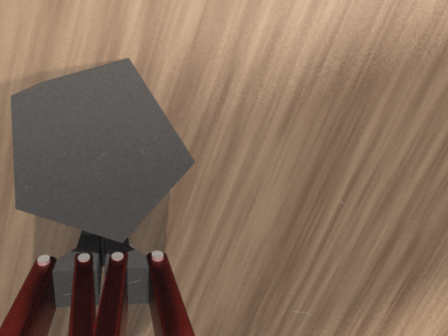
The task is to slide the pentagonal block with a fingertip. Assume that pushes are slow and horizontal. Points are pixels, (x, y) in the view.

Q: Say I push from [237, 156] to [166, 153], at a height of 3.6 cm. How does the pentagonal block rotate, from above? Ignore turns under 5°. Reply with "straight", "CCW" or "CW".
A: straight
